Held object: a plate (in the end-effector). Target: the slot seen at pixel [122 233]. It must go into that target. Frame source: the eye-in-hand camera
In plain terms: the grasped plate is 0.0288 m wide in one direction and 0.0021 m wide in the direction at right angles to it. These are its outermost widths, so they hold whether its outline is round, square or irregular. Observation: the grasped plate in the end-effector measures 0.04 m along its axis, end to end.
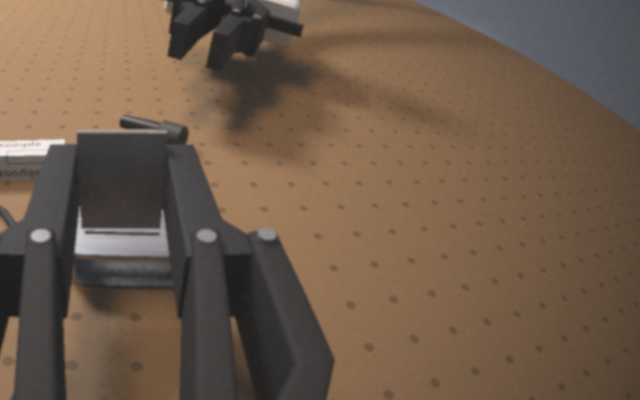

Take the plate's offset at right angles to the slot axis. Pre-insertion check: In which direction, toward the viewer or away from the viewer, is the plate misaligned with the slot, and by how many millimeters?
Toward the viewer, 6.7 mm
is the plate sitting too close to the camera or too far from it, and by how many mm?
too close to the camera, 6.7 mm
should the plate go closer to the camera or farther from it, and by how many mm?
farther from the camera, 6.7 mm
